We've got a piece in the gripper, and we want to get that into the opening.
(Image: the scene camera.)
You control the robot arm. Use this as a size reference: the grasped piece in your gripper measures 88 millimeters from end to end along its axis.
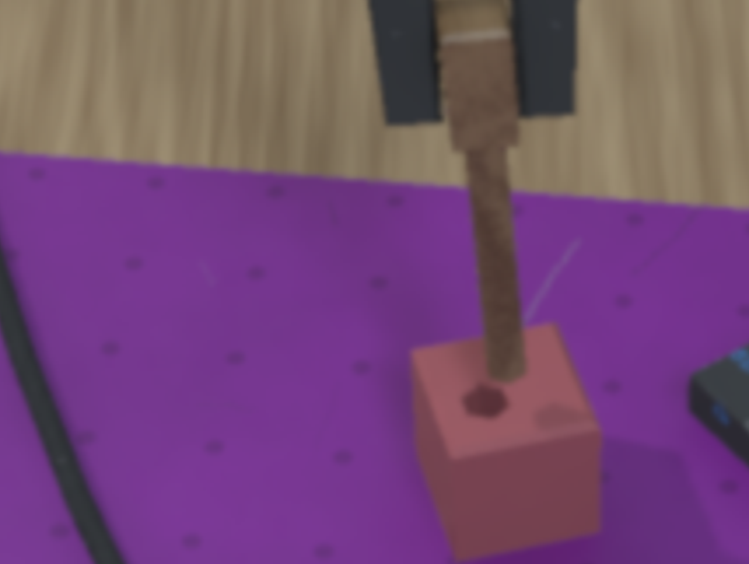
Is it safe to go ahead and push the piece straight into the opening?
Not yet. Swing the piece's top 3.1° right, pivoting on its tip. Twist it 9.9° counterclockwise, as seen from its top. Shift the piece 4.3 mm left and 2.0 mm away from the camera. Then push it straight in.
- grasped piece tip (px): (506, 368)
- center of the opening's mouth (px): (485, 400)
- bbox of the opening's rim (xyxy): [462, 384, 509, 416]
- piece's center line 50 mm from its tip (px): (487, 175)
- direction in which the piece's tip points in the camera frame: [0.01, 0.63, 0.78]
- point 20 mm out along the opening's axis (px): (483, 327)
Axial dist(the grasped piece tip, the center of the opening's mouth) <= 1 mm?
no
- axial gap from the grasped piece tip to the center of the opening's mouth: 10.7 mm
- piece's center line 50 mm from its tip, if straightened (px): (502, 173)
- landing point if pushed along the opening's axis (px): (507, 407)
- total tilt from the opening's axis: 3.1°
